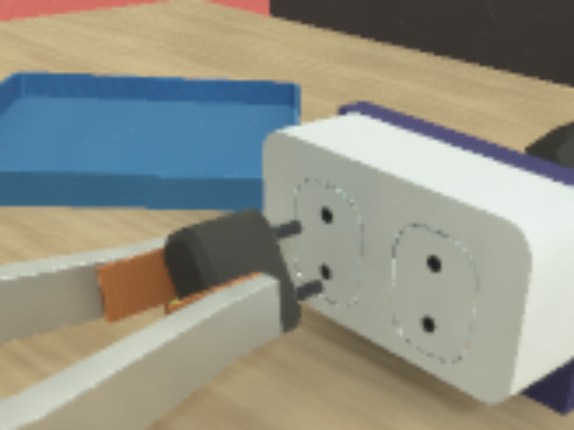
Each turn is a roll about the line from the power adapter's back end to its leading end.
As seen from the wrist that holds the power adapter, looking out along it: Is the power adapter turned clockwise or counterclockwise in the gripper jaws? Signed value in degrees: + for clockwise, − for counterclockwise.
-28
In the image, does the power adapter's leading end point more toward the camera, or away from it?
away
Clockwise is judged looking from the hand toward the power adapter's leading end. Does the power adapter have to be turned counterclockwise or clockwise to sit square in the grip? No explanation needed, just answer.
clockwise
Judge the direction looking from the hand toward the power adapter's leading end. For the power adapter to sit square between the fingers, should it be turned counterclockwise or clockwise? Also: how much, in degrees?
28° clockwise
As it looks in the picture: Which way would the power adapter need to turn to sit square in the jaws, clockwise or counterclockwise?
clockwise
